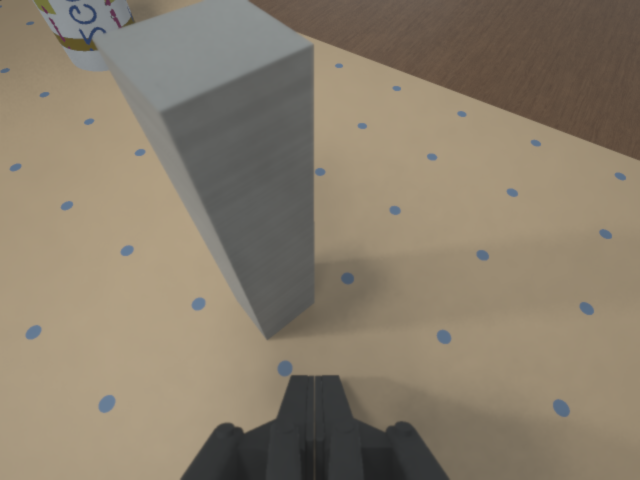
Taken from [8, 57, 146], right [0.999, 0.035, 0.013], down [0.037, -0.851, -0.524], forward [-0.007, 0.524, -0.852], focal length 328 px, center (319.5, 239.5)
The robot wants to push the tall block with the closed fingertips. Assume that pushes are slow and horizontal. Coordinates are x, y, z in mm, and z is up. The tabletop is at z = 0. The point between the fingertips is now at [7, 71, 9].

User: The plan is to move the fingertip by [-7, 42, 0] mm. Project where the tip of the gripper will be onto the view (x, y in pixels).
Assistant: [303, 293]

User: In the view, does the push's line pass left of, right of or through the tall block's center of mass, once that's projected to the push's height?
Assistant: Right of it

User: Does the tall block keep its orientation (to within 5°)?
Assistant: No

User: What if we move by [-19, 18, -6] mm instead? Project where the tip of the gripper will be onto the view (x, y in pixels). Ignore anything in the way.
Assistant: [271, 349]

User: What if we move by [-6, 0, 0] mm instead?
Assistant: [298, 397]
